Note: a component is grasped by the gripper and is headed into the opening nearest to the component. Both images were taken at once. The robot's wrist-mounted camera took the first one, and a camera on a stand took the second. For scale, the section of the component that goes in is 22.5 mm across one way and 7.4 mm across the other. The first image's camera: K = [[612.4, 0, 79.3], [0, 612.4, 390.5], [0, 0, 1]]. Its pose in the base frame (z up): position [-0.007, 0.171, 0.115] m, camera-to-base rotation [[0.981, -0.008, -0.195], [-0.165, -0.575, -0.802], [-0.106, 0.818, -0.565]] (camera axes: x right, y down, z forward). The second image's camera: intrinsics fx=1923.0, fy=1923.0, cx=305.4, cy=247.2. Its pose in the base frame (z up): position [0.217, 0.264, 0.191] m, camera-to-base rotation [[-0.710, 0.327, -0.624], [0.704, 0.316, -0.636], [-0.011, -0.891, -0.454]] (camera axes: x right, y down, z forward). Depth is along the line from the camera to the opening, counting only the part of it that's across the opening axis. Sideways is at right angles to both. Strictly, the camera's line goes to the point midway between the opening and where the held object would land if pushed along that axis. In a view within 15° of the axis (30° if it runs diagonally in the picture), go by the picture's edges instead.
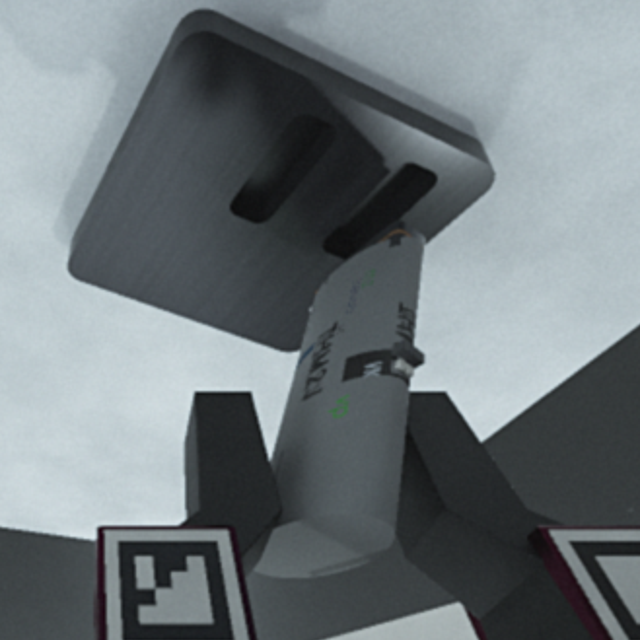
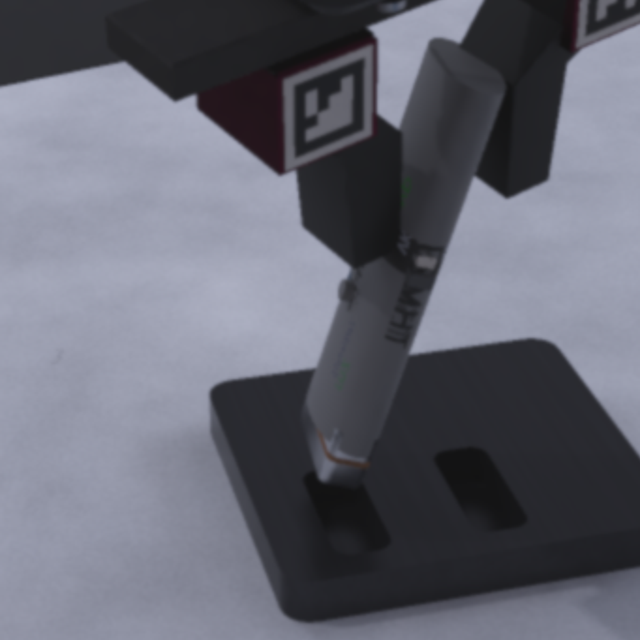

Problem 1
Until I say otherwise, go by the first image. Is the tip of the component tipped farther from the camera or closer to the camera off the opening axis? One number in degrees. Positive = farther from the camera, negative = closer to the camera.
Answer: +14
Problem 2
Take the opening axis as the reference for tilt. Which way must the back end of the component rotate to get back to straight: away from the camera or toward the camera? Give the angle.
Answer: Away from the camera, 14°
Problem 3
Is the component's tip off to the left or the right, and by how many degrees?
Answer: The right, 12°
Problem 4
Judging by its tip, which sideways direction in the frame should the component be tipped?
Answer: Left
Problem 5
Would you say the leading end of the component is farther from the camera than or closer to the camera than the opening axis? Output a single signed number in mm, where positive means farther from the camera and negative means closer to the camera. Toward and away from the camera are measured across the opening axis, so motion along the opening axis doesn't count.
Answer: +4.5
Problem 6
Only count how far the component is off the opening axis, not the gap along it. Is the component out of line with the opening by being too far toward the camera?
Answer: No
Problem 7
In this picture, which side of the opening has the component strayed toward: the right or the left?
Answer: It has strayed toward the left.
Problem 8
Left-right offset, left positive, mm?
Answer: 3.4 mm
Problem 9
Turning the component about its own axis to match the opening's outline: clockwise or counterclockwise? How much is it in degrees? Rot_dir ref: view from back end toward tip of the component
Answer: counterclockwise, 6°
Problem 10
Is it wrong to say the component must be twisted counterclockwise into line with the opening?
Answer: No
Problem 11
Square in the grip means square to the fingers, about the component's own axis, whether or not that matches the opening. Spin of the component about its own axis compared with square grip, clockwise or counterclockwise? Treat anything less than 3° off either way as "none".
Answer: clockwise
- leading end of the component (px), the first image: (368, 262)
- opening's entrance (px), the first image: (376, 215)
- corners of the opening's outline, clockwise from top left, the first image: (404, 157), (444, 176), (352, 263), (316, 248)
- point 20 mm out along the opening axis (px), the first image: (394, 285)
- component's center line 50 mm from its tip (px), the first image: (332, 442)
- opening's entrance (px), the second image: (345, 509)
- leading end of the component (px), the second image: (329, 452)
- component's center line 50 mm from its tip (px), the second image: (425, 180)
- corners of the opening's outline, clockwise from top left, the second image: (298, 472), (353, 464), (395, 547), (337, 557)
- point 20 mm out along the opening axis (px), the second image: (345, 405)
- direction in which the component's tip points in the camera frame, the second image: [-0.30, 0.89, 0.36]
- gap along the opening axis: 7.9 mm
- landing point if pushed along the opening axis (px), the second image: (329, 492)
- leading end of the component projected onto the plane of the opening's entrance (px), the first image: (362, 236)
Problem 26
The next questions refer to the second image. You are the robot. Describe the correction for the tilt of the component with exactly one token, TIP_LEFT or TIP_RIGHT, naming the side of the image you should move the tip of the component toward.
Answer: TIP_RIGHT
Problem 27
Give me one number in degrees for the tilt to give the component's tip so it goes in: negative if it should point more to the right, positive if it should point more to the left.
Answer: -18°
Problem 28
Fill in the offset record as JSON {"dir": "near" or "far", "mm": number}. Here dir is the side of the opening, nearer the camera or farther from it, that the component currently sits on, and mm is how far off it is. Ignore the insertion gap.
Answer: {"dir": "far", "mm": 5.0}
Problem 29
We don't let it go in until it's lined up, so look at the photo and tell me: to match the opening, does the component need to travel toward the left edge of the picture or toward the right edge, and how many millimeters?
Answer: Toward the right edge, 2.7 mm
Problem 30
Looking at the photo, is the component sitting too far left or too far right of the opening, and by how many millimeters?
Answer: Too far left, 2.7 mm
